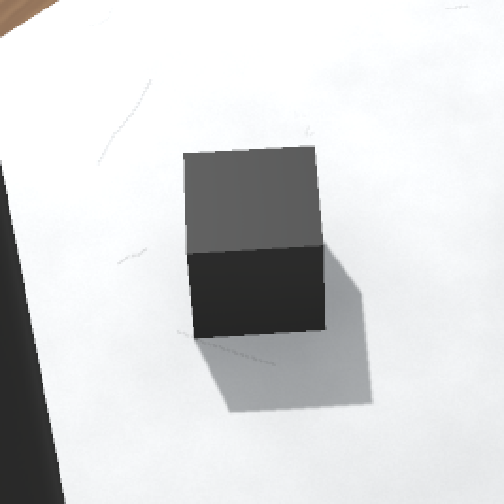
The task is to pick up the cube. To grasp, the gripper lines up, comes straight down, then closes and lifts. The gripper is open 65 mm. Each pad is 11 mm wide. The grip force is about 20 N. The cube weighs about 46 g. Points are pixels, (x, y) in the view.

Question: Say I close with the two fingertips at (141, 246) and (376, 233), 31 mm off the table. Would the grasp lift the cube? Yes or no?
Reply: Yes
